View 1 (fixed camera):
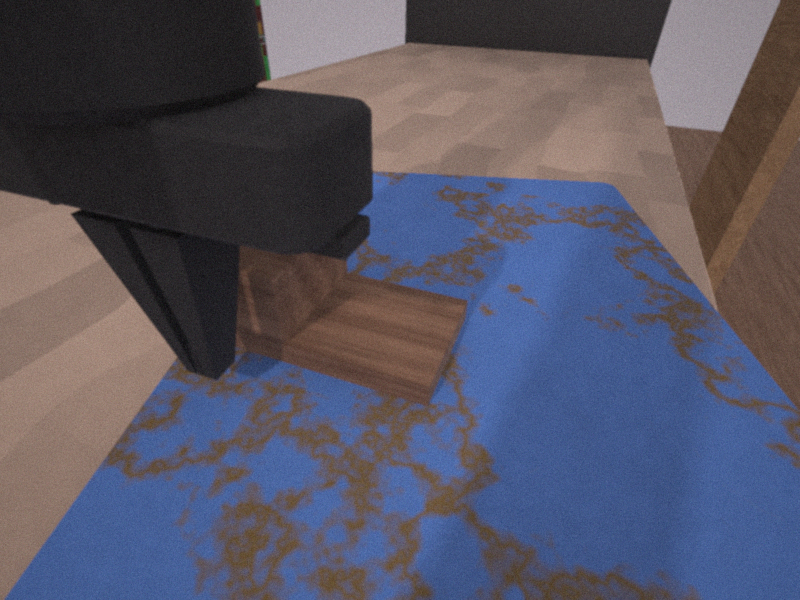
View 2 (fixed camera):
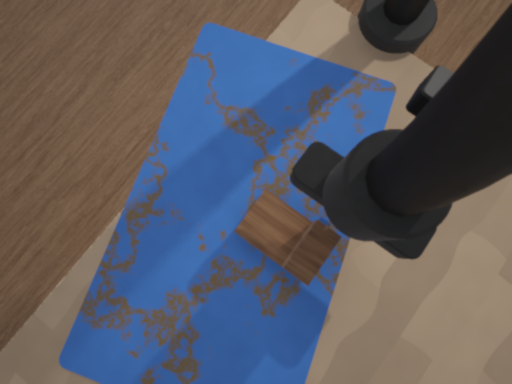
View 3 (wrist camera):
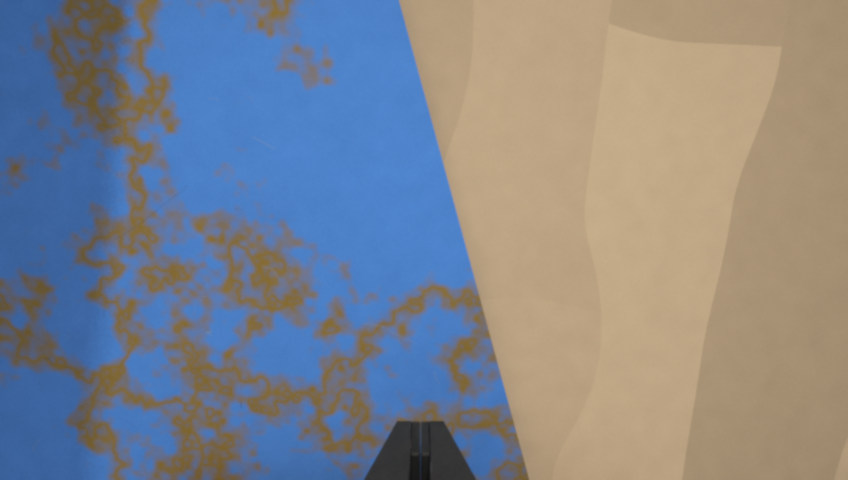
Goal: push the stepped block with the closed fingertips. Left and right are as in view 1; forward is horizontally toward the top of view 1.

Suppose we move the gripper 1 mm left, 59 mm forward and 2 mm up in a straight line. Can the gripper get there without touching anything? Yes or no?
No
